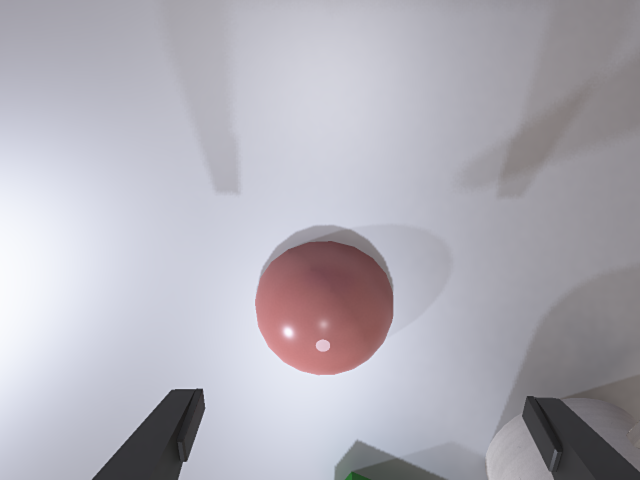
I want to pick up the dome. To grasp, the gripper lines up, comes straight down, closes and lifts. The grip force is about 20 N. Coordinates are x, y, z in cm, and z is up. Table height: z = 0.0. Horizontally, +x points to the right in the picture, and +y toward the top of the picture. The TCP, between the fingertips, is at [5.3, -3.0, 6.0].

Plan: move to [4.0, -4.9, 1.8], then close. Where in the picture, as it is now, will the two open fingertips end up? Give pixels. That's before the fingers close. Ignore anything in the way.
[204, 357] and [439, 362]

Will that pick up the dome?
No

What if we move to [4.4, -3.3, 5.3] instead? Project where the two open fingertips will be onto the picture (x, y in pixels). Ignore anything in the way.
[182, 389] and [484, 396]

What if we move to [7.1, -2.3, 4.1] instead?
[275, 338] and [563, 344]

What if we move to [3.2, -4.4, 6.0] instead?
[137, 433] and [441, 441]

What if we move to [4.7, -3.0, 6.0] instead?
[182, 397] and [500, 405]

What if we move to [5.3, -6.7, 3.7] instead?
[231, 432] and [480, 438]

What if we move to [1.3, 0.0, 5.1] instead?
[58, 288] and [381, 295]

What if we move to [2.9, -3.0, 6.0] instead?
[122, 396] and [438, 403]
